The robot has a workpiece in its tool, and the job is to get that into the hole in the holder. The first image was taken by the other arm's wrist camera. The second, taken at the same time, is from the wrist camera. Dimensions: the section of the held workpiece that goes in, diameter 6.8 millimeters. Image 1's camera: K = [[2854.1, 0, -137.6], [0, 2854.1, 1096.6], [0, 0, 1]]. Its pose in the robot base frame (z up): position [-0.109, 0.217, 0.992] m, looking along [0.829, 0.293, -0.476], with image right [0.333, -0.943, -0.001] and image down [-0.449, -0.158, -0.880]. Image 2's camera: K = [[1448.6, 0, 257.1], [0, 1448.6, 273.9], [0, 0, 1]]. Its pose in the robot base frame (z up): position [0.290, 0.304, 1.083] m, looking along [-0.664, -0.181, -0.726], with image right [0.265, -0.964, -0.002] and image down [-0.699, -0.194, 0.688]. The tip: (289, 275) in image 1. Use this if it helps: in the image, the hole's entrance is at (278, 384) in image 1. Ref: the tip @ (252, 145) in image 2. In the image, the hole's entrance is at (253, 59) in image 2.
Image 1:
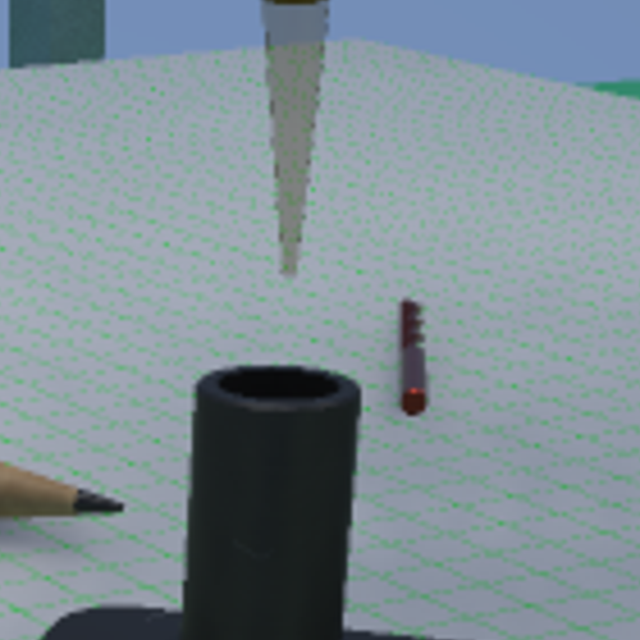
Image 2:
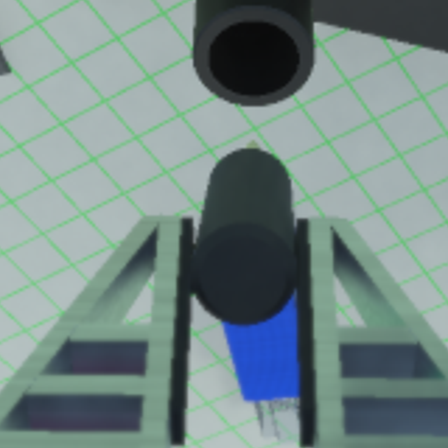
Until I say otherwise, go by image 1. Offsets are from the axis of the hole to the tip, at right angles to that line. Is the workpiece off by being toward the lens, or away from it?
Toward the lens, 5.4 mm.
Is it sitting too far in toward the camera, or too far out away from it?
Too far in toward the camera
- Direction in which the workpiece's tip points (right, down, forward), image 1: [-0.02, 1.00, 0.00]
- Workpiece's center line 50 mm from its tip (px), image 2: (246, 232)
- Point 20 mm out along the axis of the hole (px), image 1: (292, 181)
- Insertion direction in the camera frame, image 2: [0.00, -0.69, 0.73]
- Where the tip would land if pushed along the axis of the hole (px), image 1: (280, 398)
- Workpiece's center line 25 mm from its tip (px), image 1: (295, 19)
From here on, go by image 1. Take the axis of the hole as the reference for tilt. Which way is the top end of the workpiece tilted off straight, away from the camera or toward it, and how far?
Away from the camera, 28 degrees
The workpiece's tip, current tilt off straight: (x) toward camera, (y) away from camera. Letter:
x
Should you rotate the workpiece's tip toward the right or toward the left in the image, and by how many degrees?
Toward the left, 2°
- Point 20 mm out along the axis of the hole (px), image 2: (253, 150)
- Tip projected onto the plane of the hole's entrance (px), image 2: (253, 91)
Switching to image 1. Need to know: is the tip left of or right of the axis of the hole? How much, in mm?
Right, 0.4 mm
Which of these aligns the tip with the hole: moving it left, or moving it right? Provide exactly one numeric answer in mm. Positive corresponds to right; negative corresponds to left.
-0.4
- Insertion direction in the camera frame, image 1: [0.00, 0.88, 0.48]
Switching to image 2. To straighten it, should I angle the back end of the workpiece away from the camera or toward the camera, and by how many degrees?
Away from the camera, 28 degrees
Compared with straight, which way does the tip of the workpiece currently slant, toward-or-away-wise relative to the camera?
Away from the camera
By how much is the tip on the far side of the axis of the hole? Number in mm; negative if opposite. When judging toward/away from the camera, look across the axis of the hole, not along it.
5.5
